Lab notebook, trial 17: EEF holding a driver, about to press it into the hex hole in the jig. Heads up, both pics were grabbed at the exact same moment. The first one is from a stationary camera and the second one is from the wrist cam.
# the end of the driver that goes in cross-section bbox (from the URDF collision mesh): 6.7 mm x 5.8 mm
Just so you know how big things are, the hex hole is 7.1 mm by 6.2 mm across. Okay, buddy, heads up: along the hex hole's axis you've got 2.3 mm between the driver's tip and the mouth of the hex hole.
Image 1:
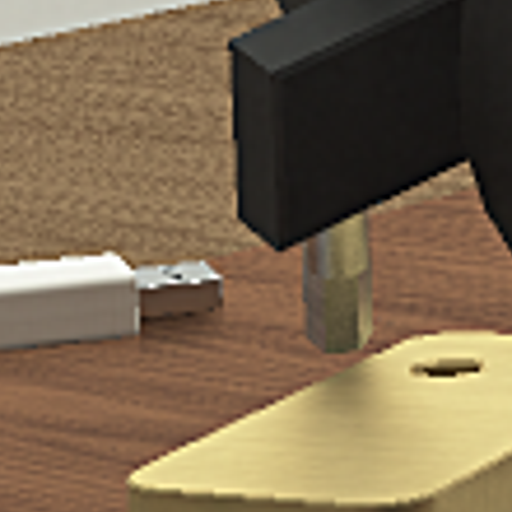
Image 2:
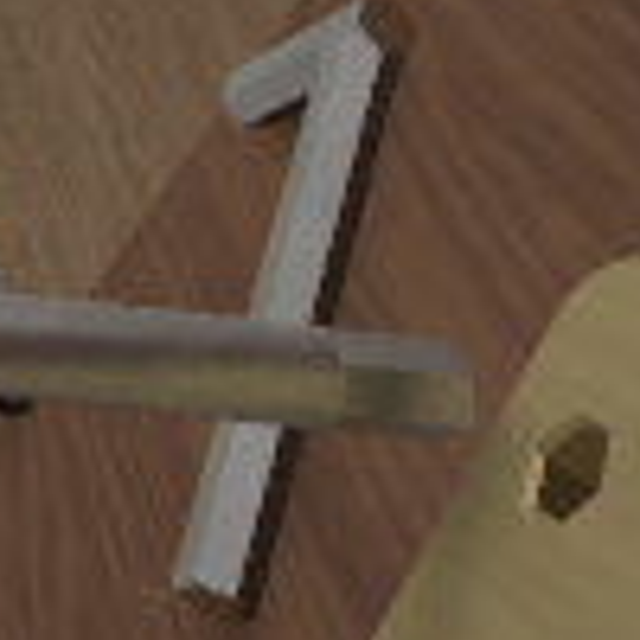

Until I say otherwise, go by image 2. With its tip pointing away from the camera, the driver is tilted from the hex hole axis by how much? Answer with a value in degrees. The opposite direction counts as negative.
15.4

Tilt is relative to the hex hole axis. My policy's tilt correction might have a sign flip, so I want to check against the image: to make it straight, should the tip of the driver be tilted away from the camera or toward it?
The tip should be tilted toward the camera.

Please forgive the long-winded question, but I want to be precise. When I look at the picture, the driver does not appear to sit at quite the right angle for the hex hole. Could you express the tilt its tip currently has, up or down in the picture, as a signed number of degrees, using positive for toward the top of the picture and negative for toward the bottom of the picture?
+23.3°

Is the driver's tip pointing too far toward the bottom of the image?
No

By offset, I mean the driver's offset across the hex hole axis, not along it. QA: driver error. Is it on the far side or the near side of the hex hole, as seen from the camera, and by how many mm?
Far side, 12 mm

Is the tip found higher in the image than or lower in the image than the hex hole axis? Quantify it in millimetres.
0 mm
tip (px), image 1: (339, 336)
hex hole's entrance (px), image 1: (447, 367)
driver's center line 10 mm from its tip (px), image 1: (336, 256)
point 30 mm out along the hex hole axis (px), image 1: (428, 58)
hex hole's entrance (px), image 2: (565, 469)
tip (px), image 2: (448, 391)
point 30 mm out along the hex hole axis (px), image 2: (124, 205)
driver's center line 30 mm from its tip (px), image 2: (35, 348)
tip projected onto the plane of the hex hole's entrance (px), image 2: (480, 410)
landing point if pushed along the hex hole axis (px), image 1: (340, 359)
